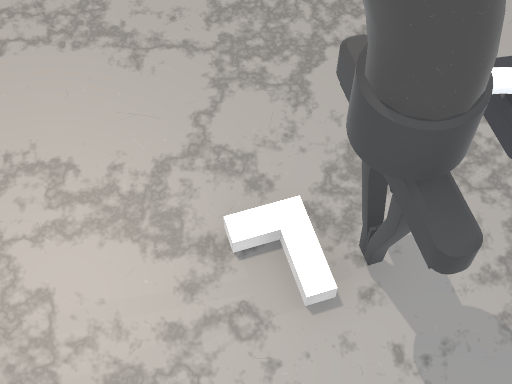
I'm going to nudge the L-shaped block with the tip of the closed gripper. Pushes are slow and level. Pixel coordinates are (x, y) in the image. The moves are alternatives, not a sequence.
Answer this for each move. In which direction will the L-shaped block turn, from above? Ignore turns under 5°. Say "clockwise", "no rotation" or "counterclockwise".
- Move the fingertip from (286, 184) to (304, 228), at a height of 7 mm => clockwise
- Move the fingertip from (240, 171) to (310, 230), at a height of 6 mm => clockwise
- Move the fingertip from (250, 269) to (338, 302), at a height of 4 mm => counterclockwise
